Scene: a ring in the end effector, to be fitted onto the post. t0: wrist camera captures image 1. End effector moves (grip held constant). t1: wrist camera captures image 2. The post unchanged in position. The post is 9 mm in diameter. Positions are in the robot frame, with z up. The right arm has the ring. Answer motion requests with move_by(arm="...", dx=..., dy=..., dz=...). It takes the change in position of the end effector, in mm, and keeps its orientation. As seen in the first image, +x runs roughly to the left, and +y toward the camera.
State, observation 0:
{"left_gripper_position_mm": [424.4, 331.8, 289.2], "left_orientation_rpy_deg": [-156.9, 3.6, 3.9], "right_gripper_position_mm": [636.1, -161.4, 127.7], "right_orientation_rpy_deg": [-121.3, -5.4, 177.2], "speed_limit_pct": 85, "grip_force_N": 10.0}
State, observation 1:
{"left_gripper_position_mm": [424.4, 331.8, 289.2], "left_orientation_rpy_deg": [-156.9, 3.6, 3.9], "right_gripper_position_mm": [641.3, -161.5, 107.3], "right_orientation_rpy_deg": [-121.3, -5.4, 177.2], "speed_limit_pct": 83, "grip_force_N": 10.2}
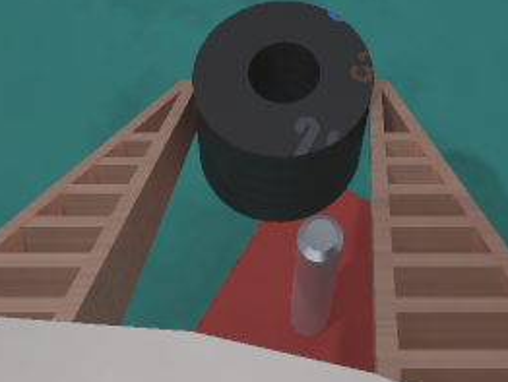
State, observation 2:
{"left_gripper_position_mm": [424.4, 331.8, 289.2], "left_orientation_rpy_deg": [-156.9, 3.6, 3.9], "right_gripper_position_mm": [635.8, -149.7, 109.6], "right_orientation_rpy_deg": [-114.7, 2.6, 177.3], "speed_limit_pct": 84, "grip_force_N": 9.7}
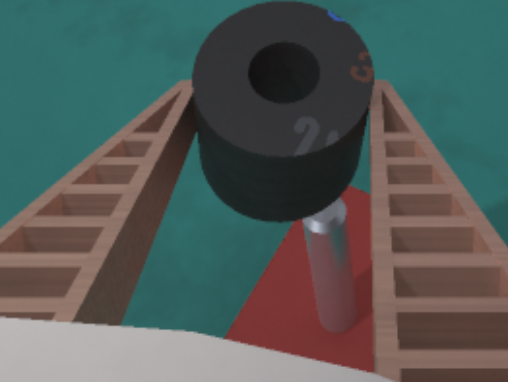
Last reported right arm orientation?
[-114.7, 2.6, 177.3]
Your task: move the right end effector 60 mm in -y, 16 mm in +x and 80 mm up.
move_by(arm="right", dx=16.0, dy=-60.0, dz=80.0)
